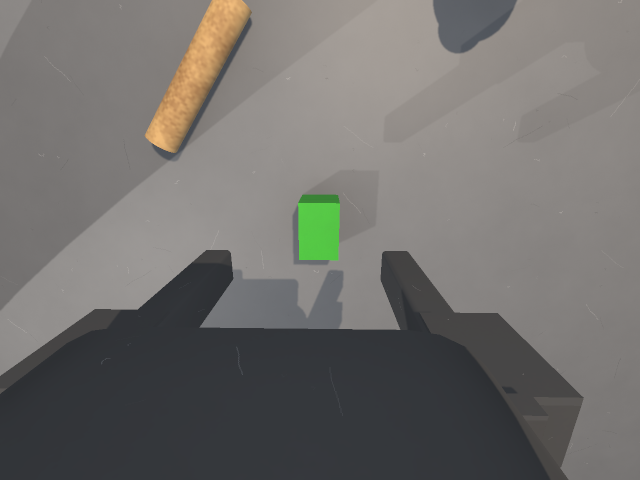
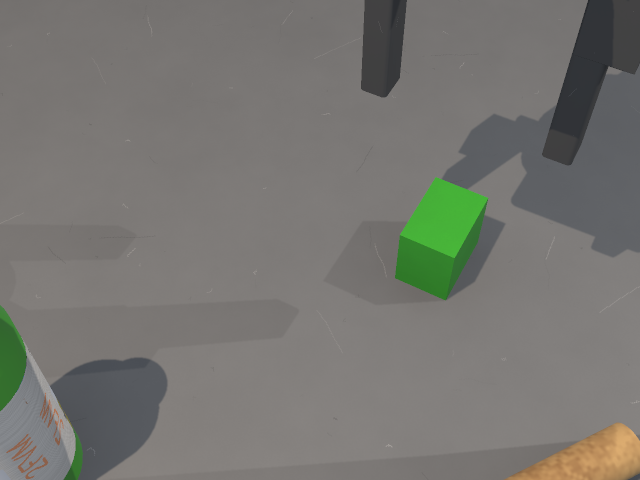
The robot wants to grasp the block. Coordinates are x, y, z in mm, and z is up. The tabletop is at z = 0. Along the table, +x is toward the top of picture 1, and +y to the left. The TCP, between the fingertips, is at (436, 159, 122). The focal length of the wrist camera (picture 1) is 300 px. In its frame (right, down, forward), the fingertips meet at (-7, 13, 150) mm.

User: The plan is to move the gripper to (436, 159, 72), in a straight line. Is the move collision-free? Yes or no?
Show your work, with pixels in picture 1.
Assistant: Path of the gripper's tip: (306, 265) to (311, 236)
Height above the table: 122 mm to 72 mm
Nothing is in the way.
Answer: Yes

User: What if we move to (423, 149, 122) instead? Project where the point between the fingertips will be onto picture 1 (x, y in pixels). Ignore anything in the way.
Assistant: (326, 289)

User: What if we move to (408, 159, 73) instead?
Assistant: (311, 275)

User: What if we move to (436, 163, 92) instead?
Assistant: (303, 246)

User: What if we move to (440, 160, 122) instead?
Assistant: (304, 257)

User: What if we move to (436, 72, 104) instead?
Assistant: (465, 253)

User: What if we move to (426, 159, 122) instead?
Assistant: (306, 283)

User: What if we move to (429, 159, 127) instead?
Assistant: (306, 281)
